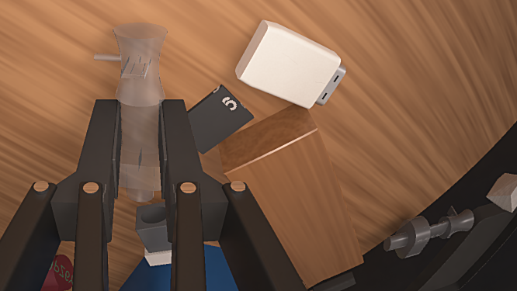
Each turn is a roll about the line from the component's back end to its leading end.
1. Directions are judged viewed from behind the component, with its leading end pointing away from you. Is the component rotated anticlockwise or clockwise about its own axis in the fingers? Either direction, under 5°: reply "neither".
clockwise
